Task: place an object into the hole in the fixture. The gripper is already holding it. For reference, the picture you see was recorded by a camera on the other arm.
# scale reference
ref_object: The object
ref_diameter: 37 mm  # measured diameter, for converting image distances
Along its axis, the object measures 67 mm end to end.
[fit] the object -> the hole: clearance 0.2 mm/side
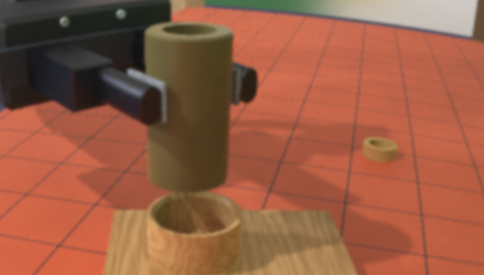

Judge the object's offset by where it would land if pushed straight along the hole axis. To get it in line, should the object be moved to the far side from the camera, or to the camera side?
To the camera side, 5.1 mm.
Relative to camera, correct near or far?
Near
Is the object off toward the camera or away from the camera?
away from the camera
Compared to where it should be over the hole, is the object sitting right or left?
left
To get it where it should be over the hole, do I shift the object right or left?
right
